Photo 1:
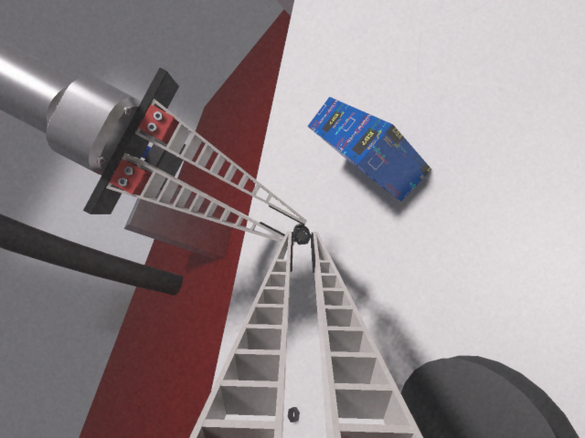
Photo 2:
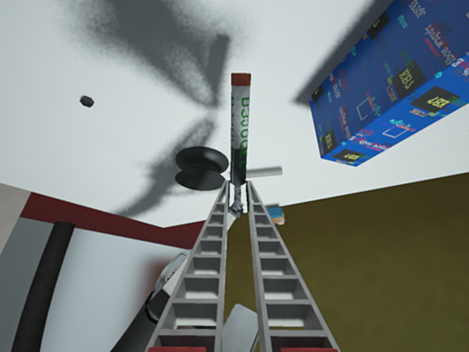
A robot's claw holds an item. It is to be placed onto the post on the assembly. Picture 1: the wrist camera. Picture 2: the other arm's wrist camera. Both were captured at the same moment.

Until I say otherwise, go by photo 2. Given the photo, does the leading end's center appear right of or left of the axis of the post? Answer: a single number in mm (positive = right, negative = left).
-0.1
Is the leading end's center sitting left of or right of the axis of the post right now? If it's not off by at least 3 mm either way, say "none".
none
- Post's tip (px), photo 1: (302, 235)
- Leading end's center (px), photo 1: (302, 235)
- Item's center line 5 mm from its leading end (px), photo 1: (302, 236)
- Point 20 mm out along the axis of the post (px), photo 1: (303, 237)
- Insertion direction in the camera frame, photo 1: [0.01, 0.01, 1.00]
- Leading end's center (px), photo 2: (237, 208)
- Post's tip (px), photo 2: (237, 208)
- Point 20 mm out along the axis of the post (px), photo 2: (236, 227)
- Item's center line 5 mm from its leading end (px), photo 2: (236, 213)
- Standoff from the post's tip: 0.5 mm
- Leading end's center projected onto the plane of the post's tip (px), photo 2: (237, 207)
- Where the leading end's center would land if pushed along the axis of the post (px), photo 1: (302, 235)
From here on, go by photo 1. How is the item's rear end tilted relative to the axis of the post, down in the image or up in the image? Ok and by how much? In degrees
0°
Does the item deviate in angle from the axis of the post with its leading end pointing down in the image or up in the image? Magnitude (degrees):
0°
